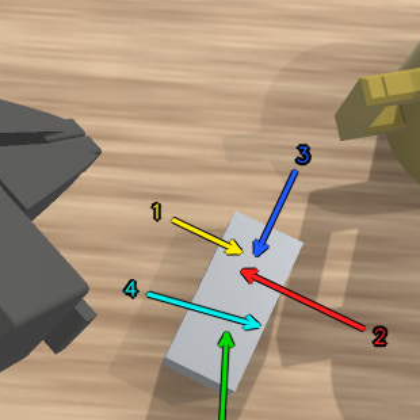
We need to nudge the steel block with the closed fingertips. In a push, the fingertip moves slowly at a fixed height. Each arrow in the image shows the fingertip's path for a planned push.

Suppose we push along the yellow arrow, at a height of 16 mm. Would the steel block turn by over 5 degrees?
Yes
